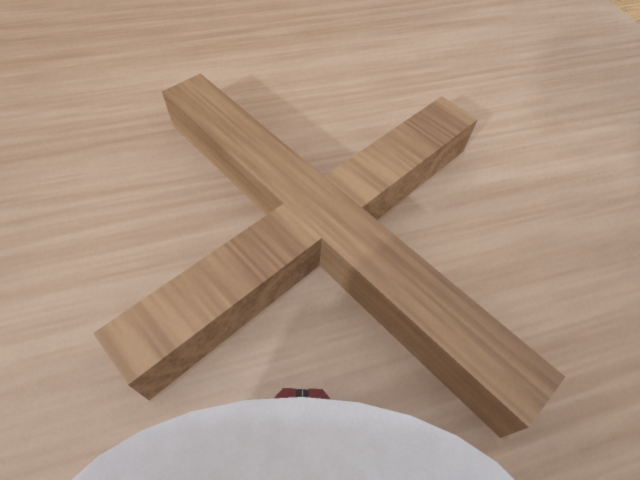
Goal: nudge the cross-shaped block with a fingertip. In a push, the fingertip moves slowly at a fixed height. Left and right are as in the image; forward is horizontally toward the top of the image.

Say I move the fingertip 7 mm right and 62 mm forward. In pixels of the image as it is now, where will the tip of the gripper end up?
(326, 209)

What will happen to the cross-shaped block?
It slides along with almost no turn.

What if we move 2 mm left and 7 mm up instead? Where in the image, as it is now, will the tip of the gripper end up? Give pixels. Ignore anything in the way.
(294, 389)
